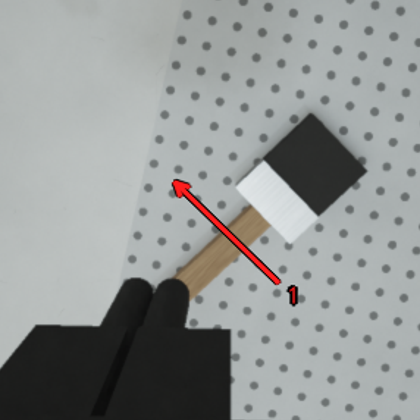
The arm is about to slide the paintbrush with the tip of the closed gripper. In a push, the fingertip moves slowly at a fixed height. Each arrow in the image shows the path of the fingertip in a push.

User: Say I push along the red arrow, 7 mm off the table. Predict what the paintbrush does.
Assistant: It slides, and turns clockwise by about 45° (seen from above).
